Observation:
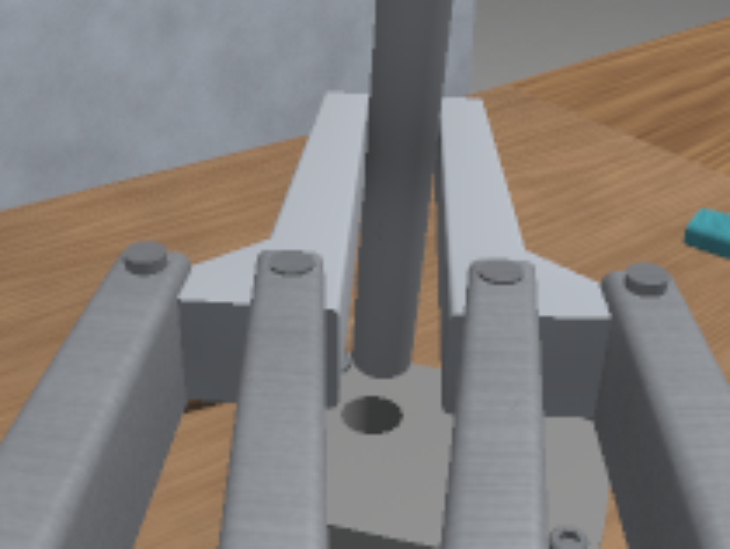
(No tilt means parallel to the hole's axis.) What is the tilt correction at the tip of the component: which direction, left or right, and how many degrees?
Right, 2°

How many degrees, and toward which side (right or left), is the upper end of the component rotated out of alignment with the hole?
2° to the right

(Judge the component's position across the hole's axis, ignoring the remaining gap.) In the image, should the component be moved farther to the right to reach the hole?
No

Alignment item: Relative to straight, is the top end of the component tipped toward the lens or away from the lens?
The top end is tipped 9° toward the lens.
